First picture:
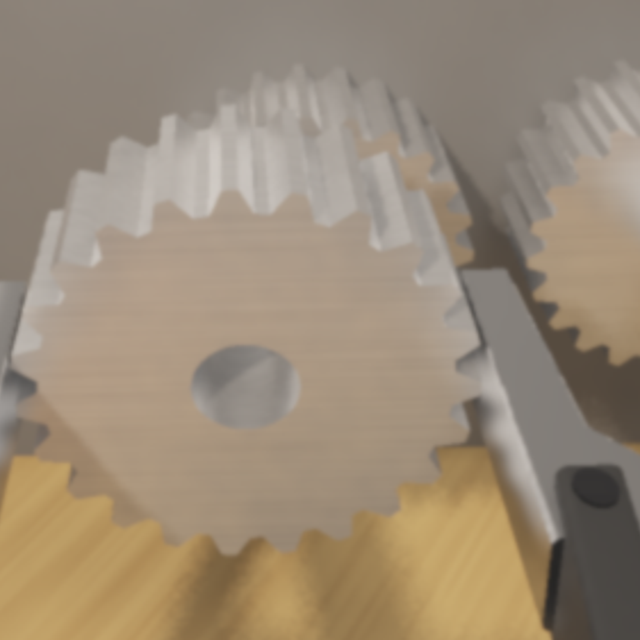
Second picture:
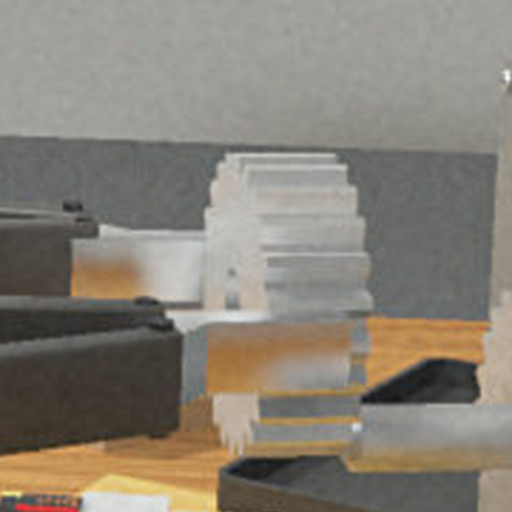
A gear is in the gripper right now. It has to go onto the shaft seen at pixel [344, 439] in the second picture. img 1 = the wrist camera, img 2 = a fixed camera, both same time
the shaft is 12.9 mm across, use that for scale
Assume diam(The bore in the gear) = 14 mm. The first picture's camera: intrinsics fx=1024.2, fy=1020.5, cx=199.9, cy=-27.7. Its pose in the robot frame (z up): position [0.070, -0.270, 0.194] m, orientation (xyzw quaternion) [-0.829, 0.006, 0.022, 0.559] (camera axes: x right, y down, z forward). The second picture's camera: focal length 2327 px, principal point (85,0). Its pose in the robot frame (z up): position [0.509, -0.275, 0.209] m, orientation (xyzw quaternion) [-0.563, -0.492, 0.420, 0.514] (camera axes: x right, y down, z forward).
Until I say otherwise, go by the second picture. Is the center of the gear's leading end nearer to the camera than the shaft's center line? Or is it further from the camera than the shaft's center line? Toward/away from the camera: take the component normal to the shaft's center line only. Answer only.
Further
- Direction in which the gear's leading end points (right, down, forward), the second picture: [0.99, 0.01, 0.17]
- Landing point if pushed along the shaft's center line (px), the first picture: (241,283)
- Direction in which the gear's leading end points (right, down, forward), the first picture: [0.02, -0.37, 0.93]
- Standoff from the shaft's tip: 0.04 cm
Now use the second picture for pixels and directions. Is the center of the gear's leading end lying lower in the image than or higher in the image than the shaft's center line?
Higher
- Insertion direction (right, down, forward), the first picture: [0.02, -0.37, 0.93]
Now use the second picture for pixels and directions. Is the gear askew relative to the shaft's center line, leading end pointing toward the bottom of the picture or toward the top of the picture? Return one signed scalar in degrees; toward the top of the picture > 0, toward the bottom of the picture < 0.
0
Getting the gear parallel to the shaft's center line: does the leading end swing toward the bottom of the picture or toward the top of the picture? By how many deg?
0°
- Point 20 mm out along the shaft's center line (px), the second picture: (244,441)
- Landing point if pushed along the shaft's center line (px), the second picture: (331,303)
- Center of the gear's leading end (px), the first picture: (241,284)
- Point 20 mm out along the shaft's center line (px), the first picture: (348,519)
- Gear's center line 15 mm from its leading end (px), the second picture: (256,303)
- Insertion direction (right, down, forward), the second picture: [0.99, 0.01, 0.17]
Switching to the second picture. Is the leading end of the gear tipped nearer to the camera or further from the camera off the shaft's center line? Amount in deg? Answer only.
0°
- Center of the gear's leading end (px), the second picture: (329,303)
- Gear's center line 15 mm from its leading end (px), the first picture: (244,359)
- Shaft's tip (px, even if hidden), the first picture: (333,406)
